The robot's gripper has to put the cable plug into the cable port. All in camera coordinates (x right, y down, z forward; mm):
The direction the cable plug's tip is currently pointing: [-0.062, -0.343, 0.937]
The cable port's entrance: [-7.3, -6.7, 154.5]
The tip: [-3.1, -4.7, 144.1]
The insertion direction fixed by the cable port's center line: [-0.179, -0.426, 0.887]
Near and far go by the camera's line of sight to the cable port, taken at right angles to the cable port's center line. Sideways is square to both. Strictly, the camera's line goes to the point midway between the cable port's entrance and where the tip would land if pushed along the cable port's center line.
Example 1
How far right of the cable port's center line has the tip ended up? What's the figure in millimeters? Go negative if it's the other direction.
3

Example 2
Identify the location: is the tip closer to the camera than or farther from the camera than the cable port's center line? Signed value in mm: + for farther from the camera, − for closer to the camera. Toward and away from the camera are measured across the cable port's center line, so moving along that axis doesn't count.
-2

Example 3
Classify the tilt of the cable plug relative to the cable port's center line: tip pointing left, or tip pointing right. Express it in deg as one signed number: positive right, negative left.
5

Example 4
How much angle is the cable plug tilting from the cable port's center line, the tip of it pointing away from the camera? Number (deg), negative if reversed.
7
